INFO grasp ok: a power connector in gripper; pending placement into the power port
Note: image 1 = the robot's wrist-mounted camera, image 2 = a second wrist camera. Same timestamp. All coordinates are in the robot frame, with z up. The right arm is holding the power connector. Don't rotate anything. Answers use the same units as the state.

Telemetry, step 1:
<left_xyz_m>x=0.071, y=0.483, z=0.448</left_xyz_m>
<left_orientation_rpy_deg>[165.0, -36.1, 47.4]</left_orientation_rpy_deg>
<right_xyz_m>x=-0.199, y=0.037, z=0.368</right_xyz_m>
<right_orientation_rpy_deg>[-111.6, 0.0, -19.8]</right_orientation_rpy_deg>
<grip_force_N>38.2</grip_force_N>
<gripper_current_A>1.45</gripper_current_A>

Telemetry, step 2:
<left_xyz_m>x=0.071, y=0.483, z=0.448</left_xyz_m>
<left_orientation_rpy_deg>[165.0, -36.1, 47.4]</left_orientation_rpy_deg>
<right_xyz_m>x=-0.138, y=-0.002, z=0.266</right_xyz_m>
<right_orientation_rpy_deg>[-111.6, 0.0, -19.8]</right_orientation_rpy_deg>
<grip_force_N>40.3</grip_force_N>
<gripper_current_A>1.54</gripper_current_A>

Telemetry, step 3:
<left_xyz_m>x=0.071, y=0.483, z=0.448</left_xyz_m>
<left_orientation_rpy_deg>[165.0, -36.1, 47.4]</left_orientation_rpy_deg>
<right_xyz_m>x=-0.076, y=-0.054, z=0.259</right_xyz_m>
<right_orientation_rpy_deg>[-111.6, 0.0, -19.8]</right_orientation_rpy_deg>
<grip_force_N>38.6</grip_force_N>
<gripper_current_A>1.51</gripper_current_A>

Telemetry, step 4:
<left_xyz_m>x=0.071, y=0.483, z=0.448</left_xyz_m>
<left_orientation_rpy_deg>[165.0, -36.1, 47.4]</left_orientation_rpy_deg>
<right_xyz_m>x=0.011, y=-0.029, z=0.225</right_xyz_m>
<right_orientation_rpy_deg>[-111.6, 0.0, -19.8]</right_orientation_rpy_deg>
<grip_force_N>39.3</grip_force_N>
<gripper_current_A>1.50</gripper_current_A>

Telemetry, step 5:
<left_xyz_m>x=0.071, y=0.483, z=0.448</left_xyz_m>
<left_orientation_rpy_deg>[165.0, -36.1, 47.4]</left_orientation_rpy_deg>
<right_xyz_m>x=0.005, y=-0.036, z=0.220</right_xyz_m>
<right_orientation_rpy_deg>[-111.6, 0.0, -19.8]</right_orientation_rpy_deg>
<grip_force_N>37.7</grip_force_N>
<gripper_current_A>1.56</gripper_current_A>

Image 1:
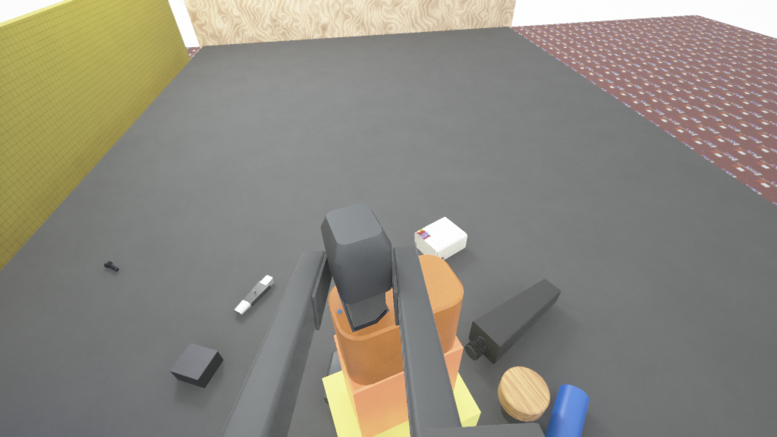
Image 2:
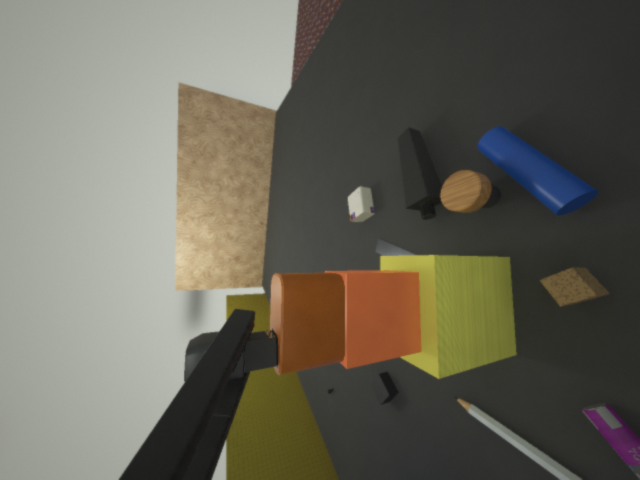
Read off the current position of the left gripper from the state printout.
x=0.071, y=0.483, z=0.448

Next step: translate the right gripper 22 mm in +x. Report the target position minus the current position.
x=0.022, y=0.000, z=0.000
